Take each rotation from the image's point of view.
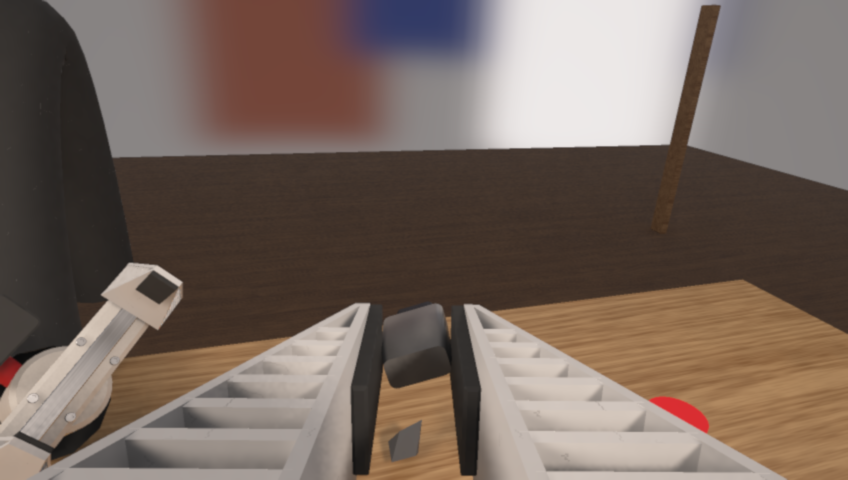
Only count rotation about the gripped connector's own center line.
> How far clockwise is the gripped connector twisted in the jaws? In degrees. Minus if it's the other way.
-17.4
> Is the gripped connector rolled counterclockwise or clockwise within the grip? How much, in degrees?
Counterclockwise, 17.4°
